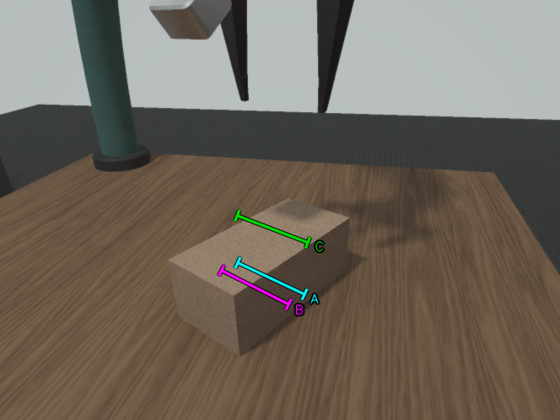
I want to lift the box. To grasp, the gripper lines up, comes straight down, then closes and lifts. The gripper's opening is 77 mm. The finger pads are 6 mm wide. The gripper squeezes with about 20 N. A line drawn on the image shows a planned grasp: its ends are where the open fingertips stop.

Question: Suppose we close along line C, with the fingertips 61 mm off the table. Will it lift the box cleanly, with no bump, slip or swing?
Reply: No
